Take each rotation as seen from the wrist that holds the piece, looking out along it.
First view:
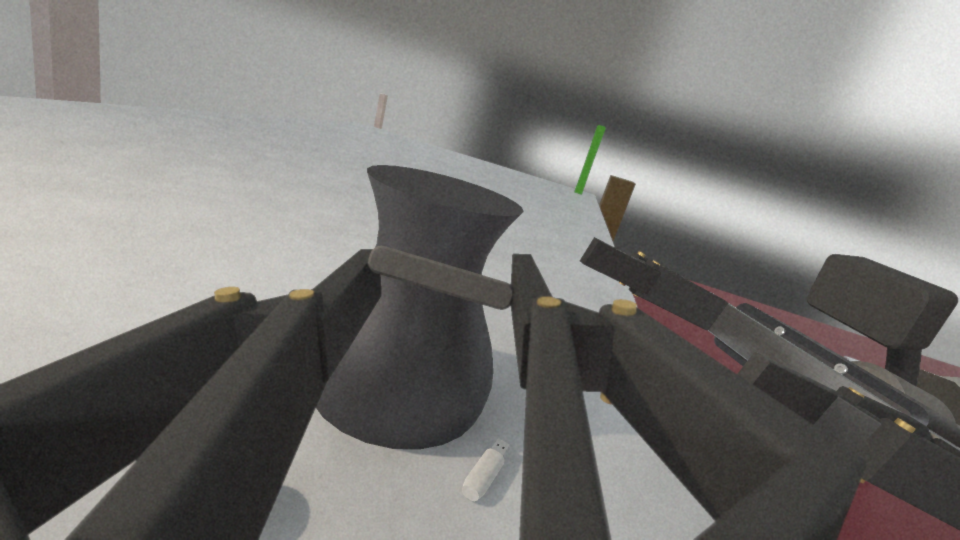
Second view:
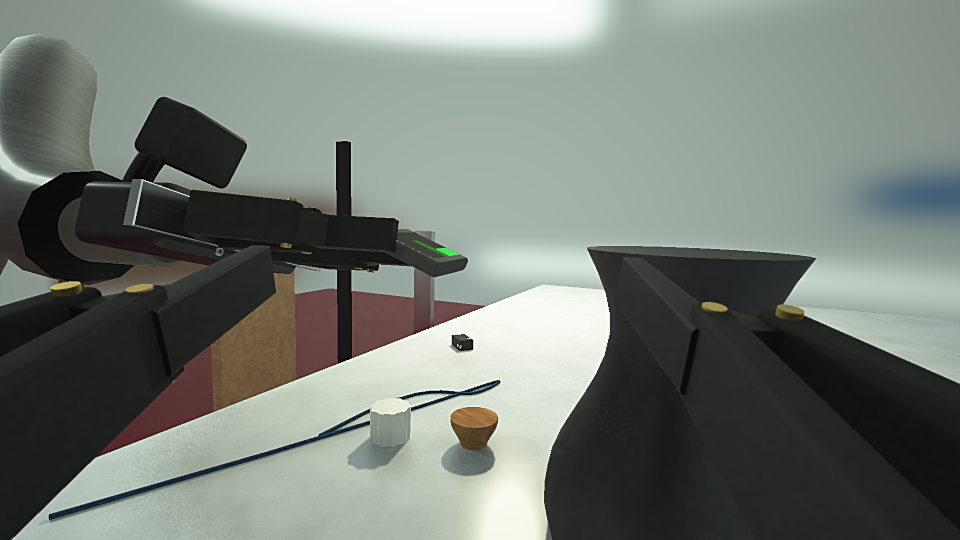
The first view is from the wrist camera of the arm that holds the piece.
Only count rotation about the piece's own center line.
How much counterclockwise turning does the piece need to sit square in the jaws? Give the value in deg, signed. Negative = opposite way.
15
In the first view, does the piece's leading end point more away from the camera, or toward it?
away
